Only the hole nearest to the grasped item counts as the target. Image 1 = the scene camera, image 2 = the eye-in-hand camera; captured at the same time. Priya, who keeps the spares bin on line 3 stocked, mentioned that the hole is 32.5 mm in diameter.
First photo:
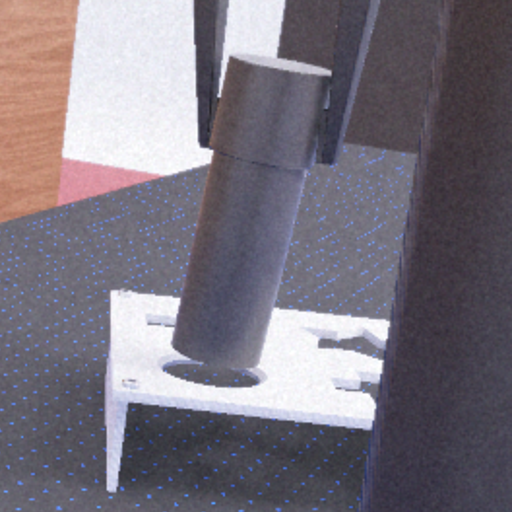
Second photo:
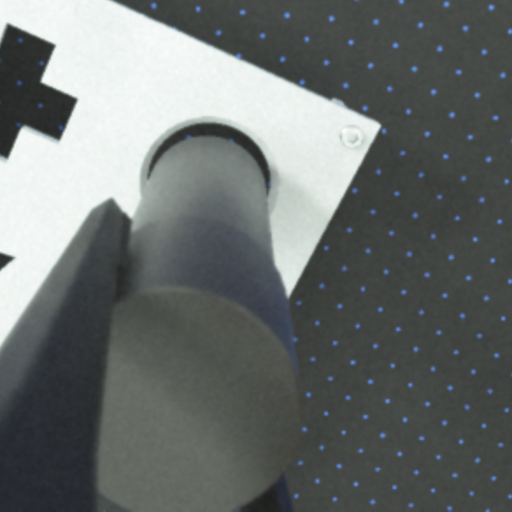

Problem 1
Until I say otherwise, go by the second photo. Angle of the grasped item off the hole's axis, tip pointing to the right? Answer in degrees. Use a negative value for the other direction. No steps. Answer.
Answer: 3

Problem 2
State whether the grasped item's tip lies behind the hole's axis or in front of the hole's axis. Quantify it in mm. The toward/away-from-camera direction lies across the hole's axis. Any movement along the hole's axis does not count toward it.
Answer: behind, 0.3 mm

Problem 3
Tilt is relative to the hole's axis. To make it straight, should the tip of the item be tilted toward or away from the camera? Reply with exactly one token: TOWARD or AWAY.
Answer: TOWARD

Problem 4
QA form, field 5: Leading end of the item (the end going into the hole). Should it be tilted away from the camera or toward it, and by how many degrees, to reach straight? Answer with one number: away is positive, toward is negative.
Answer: -4°
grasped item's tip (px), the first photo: [215, 351]
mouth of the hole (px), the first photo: [211, 369]
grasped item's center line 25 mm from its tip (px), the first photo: [232, 279]
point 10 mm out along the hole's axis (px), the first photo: [216, 340]
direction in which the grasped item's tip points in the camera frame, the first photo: [-0.16, 0.93, 0.34]
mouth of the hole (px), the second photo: [208, 184]
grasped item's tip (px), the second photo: [206, 193]
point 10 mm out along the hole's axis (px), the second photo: [209, 198]
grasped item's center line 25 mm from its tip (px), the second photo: [201, 227]
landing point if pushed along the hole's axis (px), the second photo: [206, 185]
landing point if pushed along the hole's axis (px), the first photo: [212, 369]

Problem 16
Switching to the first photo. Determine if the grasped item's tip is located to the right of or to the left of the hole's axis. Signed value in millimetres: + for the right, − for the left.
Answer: 0.3
